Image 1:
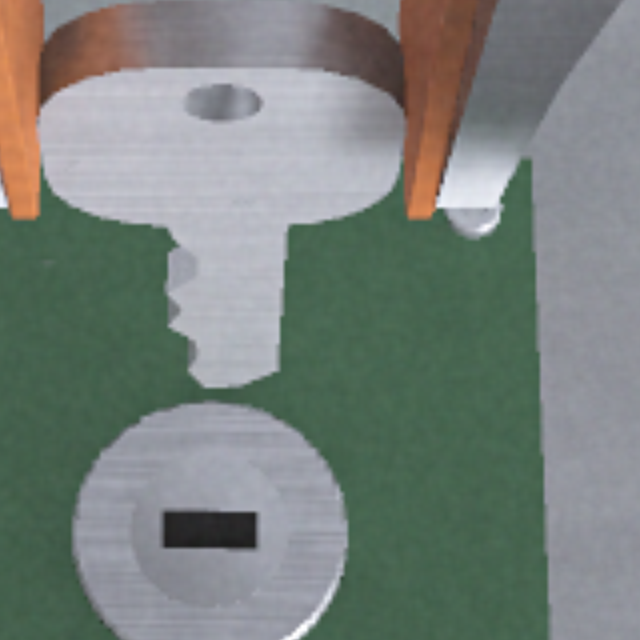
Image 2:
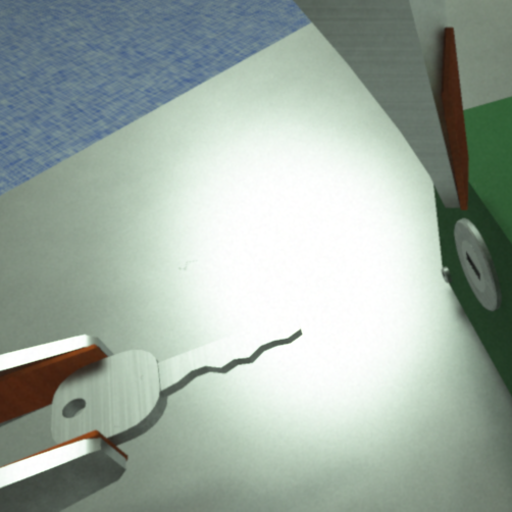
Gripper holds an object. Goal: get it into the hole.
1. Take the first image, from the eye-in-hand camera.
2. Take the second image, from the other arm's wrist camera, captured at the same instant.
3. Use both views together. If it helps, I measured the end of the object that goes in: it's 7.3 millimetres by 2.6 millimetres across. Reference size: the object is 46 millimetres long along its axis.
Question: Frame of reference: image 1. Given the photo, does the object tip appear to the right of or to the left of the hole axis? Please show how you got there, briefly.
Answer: Leading end at (220, 368), hole at (209, 529)
Gap along the axis ≈ 40.8 mm
Pushed straight in, it lands at (221, 536)
Its miss has a component of 11.6 px to the right
Scale that way ≈ 11.97 px/mm
Offset = 11.6 / 11.97 = 1.0 mm
=> right
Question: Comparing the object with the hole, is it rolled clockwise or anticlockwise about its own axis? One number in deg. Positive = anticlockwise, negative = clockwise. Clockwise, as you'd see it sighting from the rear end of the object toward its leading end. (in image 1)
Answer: 1
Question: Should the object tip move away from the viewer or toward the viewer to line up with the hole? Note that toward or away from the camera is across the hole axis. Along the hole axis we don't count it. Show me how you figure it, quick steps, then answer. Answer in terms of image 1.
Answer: Image 1: leading end at (220, 368), hole at (209, 529)
Image 2: leading end at (300, 327), hole at (473, 266)
Let g be the gap along the axis, d the offset away from image 1's camera, and s the offset to the right in image 1
s ≈ 1.0 mm
In image 1 it looks 10.6 mm out along the axis: 0.28 g + 0.96 d - 0.01 s = 10.6
In image 2 it looks 39.5 mm out along the axis: 0.97 g + 0.2 d + 0.15 s = 39.5
Solving: g = 40.7 mm, d = -0.8 mm
=> away
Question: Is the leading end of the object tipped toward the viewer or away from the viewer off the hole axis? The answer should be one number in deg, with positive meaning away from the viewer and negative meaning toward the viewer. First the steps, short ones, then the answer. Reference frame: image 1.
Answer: If it were straight, the object would be seen about 20° from end-on
It's seen about 20° from end-on
Its rear end leans 20 - 20 = 0°
=> 0
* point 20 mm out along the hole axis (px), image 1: (208, 456)
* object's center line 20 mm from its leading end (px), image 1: (221, 249)
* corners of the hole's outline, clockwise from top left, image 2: (466, 250), (480, 273), (480, 282), (466, 259)
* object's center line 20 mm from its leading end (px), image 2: (202, 365)
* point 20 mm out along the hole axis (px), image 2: (394, 297)
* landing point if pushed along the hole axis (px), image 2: (471, 261)
